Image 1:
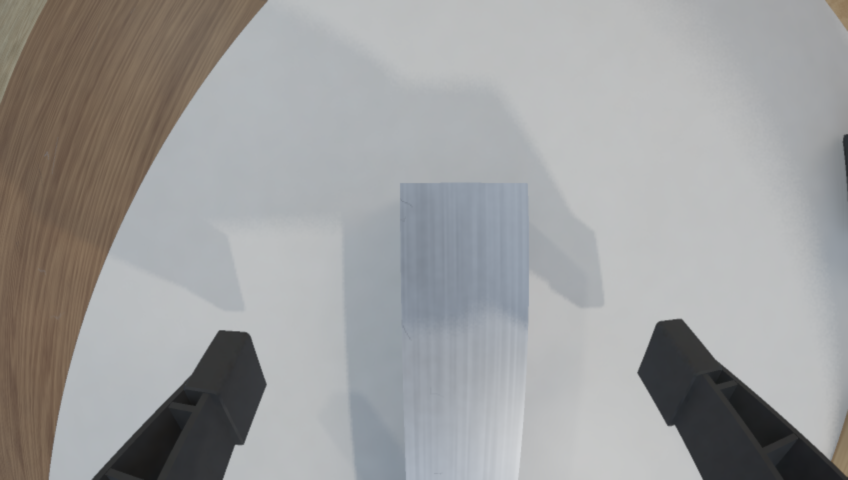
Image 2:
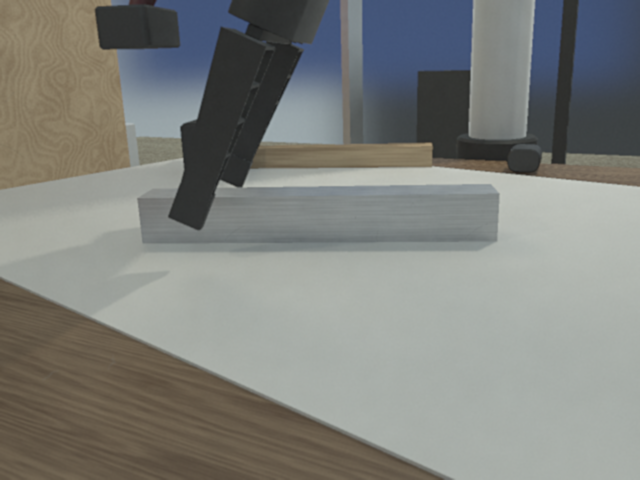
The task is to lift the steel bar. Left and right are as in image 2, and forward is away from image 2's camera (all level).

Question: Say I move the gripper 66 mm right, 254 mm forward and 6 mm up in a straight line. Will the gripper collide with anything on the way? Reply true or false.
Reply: true
